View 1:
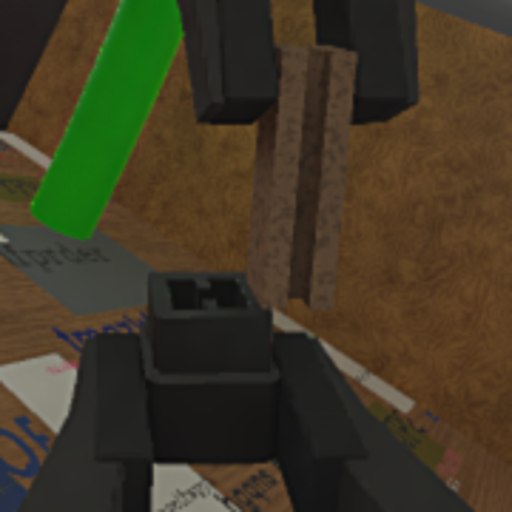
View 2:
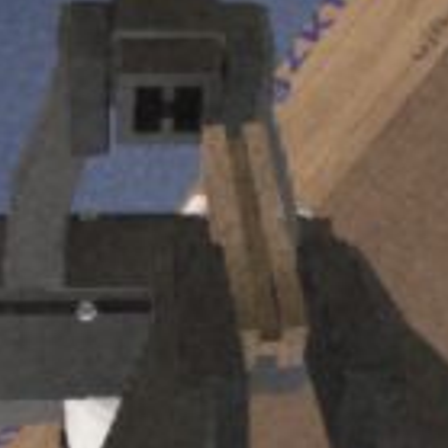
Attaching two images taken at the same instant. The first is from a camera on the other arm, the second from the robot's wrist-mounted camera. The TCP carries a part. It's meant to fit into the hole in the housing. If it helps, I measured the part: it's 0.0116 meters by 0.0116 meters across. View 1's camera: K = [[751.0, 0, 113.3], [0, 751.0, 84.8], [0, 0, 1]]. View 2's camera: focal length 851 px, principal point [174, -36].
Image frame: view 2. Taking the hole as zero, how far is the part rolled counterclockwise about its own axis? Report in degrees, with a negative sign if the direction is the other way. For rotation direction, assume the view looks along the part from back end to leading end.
+2

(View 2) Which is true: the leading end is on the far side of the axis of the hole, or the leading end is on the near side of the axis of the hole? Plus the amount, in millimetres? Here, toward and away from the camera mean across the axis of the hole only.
8.3 mm to the far side

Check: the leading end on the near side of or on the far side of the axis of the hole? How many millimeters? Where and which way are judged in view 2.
8.3 mm to the far side

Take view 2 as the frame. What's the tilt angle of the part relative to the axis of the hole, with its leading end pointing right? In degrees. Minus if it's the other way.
-2
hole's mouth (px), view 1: [206, 292]
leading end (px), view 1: [287, 294]
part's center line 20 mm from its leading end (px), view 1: [297, 178]
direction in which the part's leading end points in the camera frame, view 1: [-0.05, 0.99, 0.14]
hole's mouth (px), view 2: [168, 110]
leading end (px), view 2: [231, 144]
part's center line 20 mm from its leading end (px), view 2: [247, 231]
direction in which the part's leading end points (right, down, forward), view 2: [-0.09, -0.60, 0.79]
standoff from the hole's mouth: 2.6 mm
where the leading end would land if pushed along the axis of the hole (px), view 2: [230, 134]
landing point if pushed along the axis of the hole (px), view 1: [286, 309]
